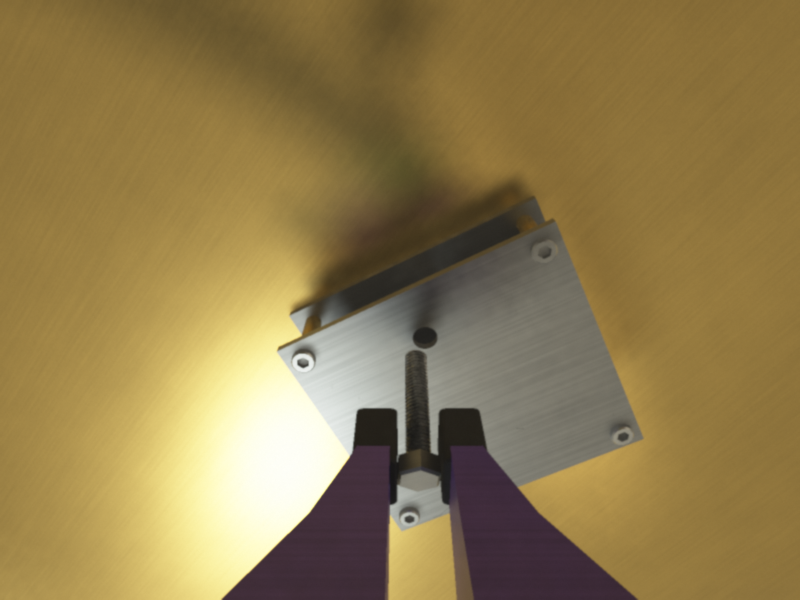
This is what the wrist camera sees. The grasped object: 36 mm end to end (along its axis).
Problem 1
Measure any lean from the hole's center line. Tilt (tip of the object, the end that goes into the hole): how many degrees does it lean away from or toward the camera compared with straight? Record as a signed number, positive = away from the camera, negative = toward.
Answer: -19°
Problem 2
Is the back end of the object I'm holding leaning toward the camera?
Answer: No.
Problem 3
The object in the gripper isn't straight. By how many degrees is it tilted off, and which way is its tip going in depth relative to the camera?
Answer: 19°, tip toward the camera
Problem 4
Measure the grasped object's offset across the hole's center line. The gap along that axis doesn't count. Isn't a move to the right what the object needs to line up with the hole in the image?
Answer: Yes
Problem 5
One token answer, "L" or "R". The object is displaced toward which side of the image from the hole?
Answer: L
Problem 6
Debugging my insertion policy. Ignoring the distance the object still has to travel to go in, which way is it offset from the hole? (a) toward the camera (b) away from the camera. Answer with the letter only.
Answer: b
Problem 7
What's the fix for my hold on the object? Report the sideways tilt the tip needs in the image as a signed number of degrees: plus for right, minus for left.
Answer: -3°
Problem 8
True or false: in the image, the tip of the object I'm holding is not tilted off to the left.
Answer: True
